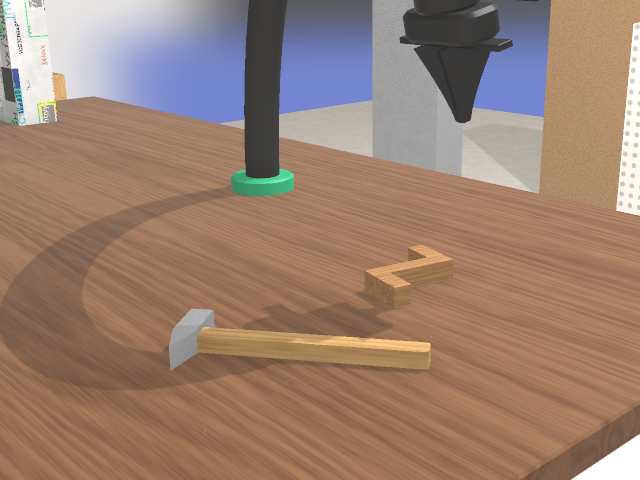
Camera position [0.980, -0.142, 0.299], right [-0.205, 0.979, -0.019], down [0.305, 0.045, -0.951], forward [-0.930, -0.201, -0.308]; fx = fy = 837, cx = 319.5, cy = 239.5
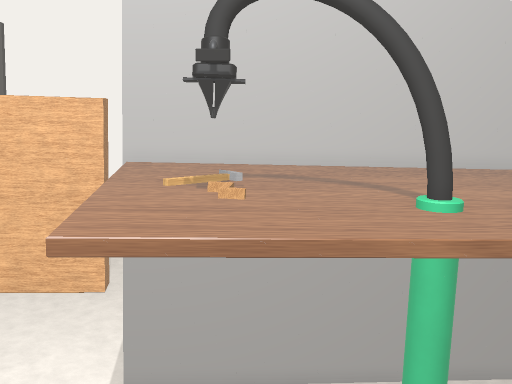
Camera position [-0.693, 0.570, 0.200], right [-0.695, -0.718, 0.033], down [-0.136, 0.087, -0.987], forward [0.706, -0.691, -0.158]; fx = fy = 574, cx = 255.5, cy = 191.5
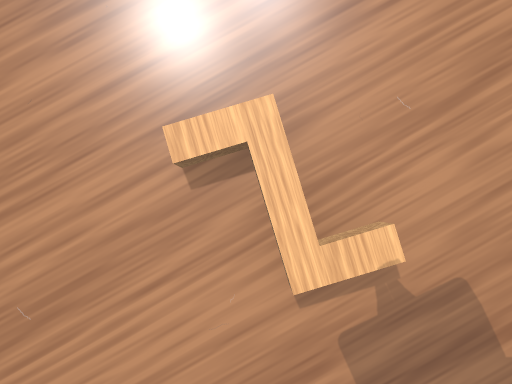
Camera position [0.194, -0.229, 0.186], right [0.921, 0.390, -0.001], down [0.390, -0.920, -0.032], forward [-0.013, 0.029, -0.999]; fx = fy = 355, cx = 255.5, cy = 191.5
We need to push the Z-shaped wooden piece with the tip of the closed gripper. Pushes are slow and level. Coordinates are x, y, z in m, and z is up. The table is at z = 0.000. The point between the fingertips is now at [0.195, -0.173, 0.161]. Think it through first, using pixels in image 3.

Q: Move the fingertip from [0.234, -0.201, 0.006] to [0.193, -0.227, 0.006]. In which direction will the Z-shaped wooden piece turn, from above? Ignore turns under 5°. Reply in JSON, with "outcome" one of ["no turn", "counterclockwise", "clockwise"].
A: Center of mass: [281, 194]
Path: [350, 182] to [256, 198]
The line of the push goes through the center of mass.
That leaves almost no lever to turn it.
Answer: {"outcome": "no turn"}
